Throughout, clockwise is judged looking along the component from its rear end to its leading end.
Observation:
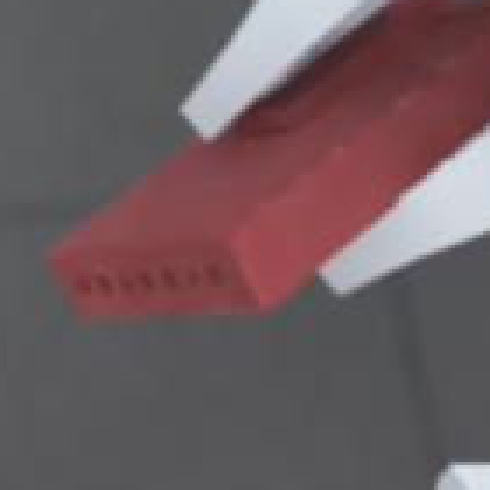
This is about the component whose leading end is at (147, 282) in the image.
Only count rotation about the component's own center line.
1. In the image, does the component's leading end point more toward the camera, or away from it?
toward
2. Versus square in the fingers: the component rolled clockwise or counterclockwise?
counterclockwise
